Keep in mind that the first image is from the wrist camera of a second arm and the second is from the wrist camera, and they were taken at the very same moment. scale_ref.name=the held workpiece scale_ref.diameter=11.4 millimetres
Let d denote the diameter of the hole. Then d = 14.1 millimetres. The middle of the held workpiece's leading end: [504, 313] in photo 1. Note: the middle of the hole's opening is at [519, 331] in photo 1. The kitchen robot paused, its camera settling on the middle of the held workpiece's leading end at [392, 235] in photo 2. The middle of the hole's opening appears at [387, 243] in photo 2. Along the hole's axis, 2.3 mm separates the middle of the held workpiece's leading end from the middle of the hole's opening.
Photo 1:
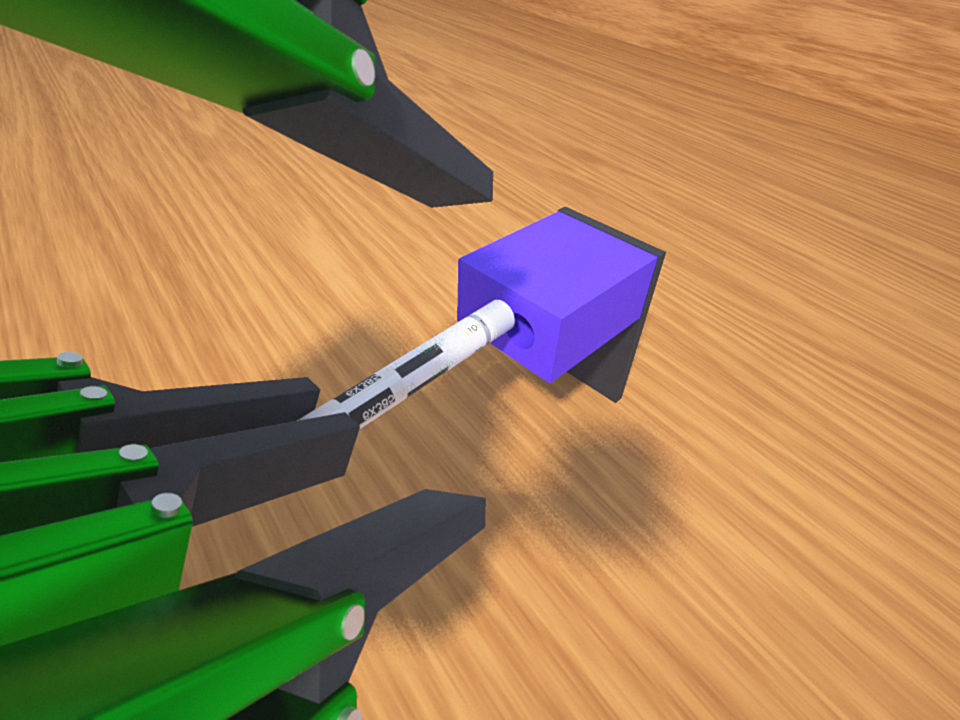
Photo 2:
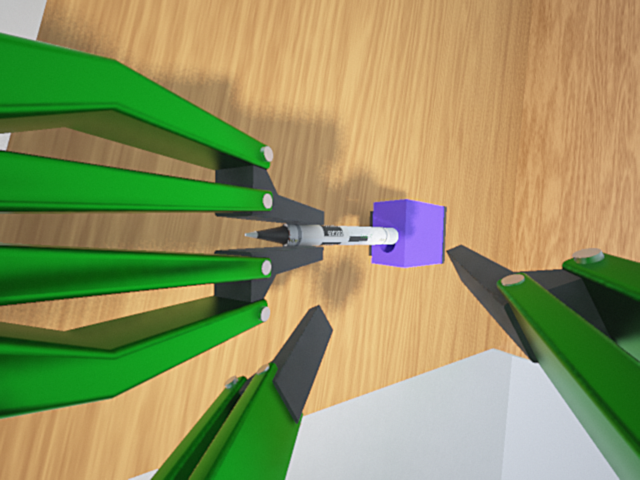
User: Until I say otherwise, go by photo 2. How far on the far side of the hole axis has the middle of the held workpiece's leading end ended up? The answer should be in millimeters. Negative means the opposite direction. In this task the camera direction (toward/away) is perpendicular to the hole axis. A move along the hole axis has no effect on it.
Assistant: -5.8
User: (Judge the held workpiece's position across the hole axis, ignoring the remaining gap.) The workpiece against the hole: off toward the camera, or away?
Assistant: toward the camera
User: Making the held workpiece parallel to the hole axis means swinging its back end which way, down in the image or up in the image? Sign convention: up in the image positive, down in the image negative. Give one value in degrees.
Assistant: 0.7
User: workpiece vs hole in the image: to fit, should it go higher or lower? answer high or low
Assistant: low
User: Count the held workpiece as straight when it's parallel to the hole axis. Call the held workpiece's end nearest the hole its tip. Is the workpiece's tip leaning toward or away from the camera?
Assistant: It's leaning toward the camera.
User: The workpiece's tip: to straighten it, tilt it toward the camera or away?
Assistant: Away, by 2.0°.
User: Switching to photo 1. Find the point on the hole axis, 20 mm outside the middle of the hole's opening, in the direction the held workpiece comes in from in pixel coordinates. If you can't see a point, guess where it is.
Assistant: [479, 356]
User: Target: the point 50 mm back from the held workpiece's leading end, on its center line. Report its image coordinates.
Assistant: [391, 385]
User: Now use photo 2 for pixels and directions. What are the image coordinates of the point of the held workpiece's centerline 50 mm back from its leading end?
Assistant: [341, 235]
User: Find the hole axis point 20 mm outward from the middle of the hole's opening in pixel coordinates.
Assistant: [370, 243]
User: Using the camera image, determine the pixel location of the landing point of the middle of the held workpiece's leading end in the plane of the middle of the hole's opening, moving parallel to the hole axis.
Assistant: [394, 236]
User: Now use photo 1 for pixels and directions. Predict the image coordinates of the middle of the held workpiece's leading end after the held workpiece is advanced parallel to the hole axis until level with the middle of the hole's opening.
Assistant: [508, 310]
